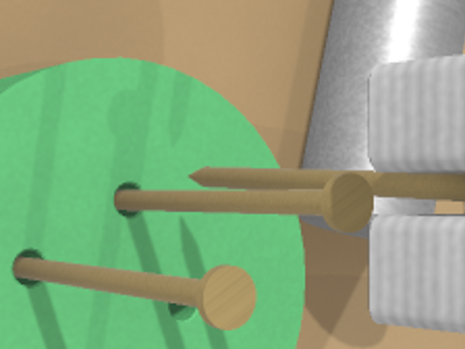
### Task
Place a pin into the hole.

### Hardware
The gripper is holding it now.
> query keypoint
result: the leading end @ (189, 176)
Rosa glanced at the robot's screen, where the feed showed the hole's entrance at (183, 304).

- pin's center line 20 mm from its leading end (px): (296, 180)
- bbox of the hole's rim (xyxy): [170, 288, 197, 320]
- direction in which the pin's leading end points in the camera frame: [-0.53, -0.04, 0.85]
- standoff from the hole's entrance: 4.8 mm
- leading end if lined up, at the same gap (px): (205, 308)
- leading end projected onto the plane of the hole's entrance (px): (168, 176)

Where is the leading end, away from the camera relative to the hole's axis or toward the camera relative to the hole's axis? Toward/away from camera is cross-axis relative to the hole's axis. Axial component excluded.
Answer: toward

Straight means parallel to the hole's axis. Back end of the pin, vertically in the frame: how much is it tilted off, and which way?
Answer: 2.0°, down
